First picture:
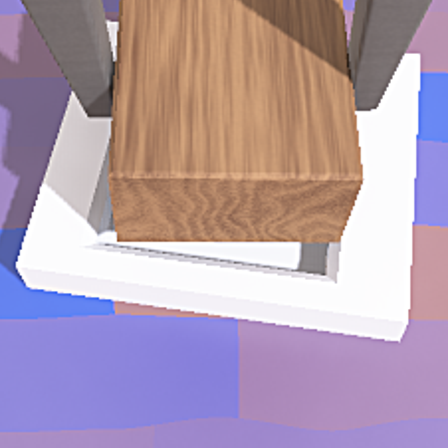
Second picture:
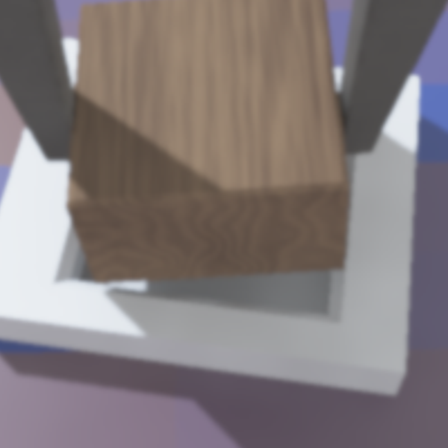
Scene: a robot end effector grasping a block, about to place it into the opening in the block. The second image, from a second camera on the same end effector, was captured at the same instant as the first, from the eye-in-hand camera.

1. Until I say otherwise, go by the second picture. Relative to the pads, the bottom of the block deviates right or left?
Right

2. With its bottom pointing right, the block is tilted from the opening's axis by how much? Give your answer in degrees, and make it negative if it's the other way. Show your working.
Bottom at (216, 177)
20 mm back along its center line: (205, 100)
If it were straight, that would be at (215, 101)
The difference has a component of 10.0 px left
At about 6.77 px/mm, that's 10.0 / 6.77 = 1.5 mm
Its upper end leans asin(1.5 / 20) = 4° that way, so its bottom points right
=> 4

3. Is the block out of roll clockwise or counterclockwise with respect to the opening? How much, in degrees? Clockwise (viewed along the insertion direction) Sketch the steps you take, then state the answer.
Across its bottom, its midline runs from (106, 184) to (328, 169)
Matched to the opening, that would run from (108, 168) to (328, 186)
So it's rolled about 10° counterclockwise
=> 10° counterclockwise

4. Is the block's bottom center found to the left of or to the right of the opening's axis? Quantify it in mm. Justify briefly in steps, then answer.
Bottom at (216, 177), opening at (216, 182)
Gap along the axis ≈ 1.8 mm
Pushed straight in, it lands at (216, 183)
Its miss has a component of 0.1 px left
Scale that way ≈ 5.98 px/mm
Offset = 0.1 / 5.98 = 0.0 mm
=> 0.0 mm

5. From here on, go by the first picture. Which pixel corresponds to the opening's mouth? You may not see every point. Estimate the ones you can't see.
(226, 155)

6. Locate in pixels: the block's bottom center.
(226, 149)

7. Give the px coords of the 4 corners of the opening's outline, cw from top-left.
(142, 57), (346, 80), (326, 271), (92, 238)

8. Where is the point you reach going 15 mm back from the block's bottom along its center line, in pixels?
(231, 103)

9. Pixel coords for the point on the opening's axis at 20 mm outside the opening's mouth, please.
(224, 91)

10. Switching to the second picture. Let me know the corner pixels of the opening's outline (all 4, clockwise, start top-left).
(121, 75), (349, 100), (328, 309), (67, 274)

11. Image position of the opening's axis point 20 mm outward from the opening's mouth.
(215, 108)

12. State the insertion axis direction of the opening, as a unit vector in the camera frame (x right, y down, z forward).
[0.02, 0.53, 0.85]

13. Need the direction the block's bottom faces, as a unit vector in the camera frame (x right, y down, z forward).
[0.10, 0.54, 0.83]

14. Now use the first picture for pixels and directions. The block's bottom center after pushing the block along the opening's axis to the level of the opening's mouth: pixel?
(226, 154)
